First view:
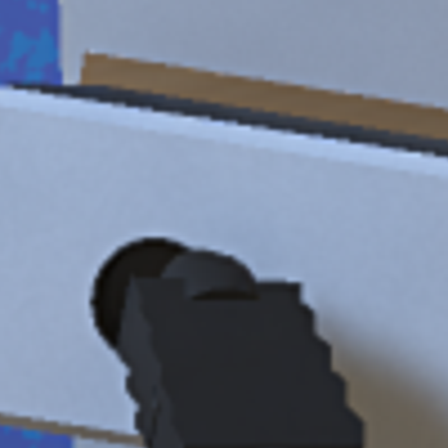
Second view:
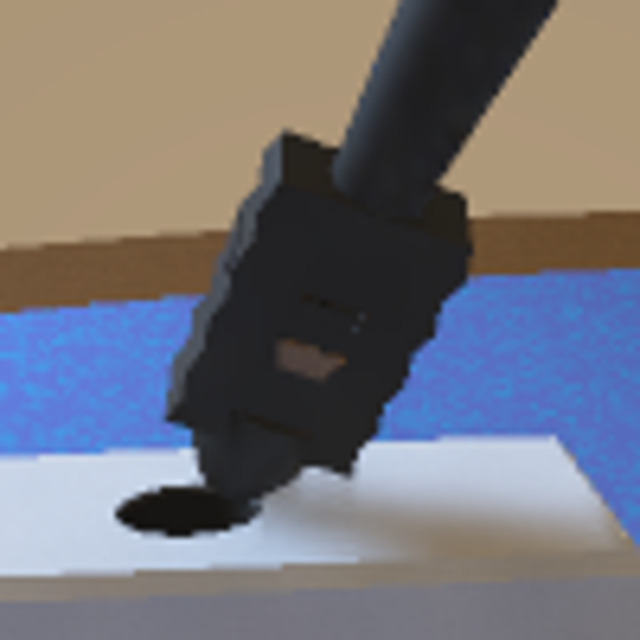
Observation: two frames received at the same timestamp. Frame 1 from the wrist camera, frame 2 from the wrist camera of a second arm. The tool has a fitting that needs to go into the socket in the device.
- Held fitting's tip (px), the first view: (196, 277)
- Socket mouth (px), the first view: (154, 301)
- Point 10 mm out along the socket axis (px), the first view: (137, 315)
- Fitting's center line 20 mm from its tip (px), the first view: (240, 407)
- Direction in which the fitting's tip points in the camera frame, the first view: [-0.30, -0.40, 0.87]
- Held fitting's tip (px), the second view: (233, 474)
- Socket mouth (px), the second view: (188, 509)
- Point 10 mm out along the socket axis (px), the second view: (183, 391)
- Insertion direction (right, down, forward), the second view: [0.00, 0.92, 0.39]
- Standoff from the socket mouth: 1.8 mm
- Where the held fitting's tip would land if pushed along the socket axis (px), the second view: (234, 494)
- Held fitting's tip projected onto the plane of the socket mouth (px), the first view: (198, 275)

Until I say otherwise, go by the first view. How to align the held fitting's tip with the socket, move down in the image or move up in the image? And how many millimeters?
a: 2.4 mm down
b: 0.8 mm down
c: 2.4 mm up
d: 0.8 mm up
a

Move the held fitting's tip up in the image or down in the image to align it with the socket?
Down

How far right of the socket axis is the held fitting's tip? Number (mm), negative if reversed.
4.2

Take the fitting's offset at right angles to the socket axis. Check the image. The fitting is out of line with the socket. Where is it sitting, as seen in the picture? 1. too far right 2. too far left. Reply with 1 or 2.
1

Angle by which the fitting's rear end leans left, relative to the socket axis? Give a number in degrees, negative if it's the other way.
-17

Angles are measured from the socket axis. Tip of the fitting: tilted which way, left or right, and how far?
17° to the left

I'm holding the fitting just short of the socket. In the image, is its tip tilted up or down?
Up

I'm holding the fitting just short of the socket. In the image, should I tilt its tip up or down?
Down

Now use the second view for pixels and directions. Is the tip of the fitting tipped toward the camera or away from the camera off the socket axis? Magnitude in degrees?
Away, 25 deg

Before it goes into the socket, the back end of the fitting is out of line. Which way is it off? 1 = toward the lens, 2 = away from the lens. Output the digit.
1

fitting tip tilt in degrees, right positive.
-21

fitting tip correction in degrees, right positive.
21
